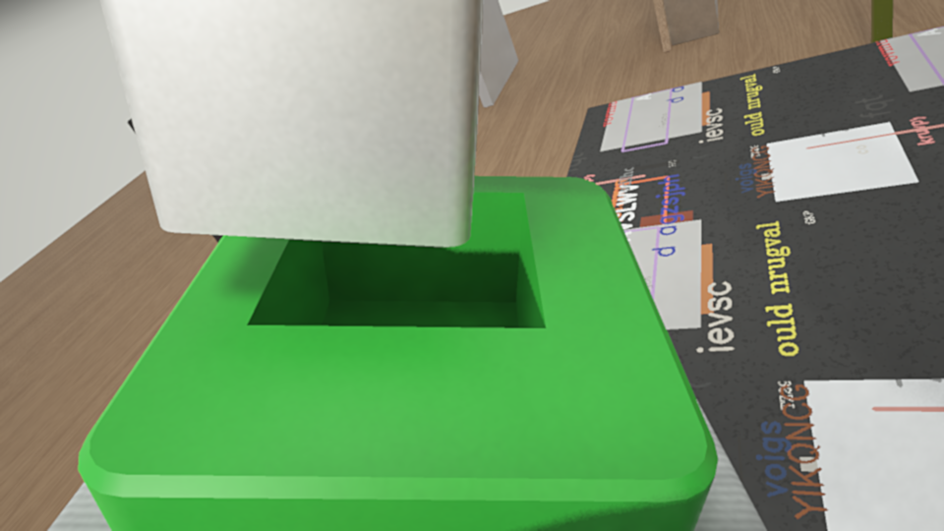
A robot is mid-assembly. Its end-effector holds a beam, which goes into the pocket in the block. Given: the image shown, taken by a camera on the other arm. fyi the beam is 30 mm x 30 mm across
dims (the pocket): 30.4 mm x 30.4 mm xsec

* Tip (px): (344, 175)
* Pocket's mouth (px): (409, 247)
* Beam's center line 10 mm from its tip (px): (337, 88)
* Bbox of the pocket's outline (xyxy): [246, 190, 546, 328]
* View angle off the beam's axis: 67 degrees
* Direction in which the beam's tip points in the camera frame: [-0.04, 0.85, 0.53]
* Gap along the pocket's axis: 9.2 mm
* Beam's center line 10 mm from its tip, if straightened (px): (334, 89)
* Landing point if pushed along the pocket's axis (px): (352, 243)
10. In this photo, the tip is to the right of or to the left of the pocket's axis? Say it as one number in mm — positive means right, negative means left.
-7.0
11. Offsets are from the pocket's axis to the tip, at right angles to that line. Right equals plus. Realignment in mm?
7.0 mm
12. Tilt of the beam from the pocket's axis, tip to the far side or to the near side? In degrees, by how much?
1 degree to the near side
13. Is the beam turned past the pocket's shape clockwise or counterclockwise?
clockwise
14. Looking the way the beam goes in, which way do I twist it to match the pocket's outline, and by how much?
Counterclockwise, 2°
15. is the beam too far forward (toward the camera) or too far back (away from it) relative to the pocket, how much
too far back, 2.0 mm
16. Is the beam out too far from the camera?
Yes
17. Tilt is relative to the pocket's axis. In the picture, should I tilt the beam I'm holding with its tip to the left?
No
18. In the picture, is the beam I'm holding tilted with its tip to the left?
Yes
